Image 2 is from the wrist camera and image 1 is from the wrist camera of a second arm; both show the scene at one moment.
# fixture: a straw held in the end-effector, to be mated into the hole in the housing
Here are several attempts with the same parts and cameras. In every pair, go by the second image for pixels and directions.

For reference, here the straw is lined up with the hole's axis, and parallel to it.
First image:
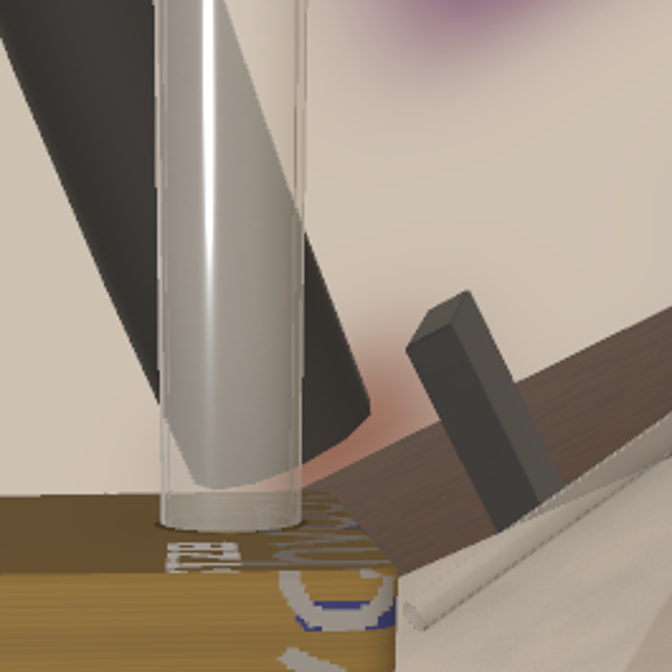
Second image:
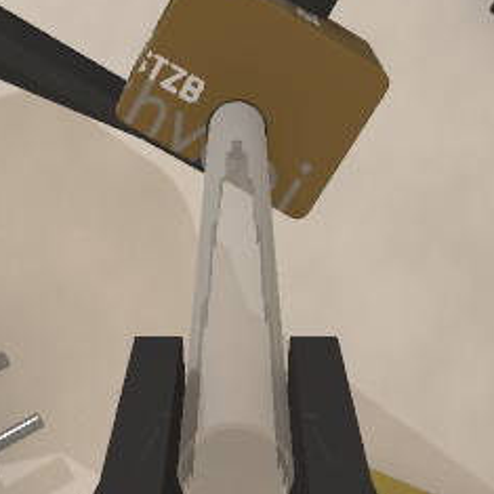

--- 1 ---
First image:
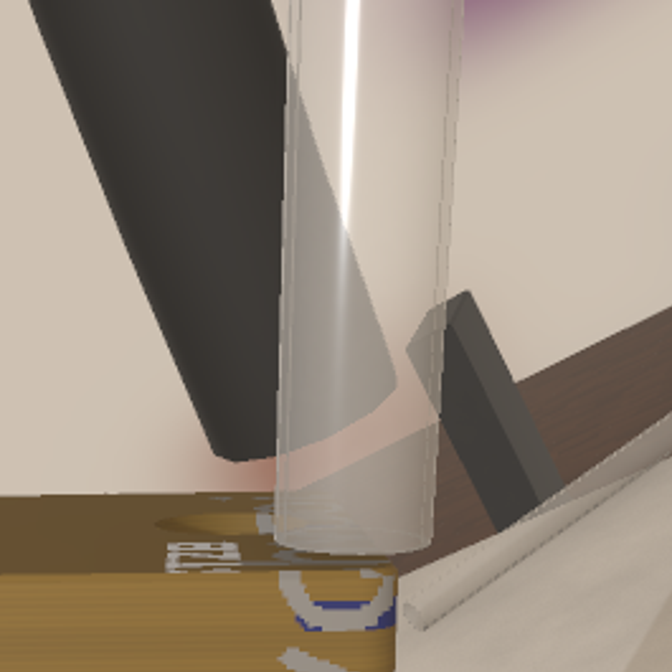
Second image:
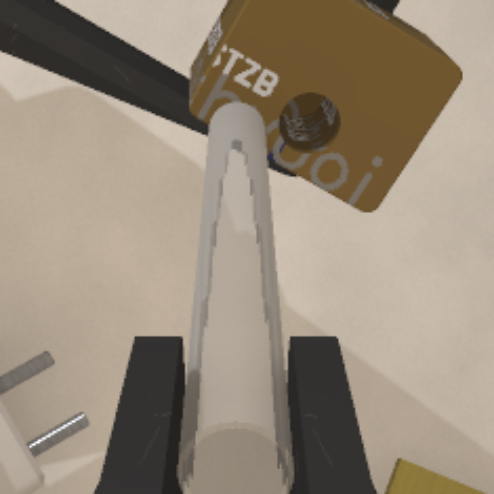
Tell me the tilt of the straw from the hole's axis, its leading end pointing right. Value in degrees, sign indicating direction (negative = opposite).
1.8
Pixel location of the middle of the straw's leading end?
(236, 129)
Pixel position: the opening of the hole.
(309, 123)
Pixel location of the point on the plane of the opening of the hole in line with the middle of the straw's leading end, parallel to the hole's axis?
(236, 129)
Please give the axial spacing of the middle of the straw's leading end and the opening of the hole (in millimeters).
0 mm
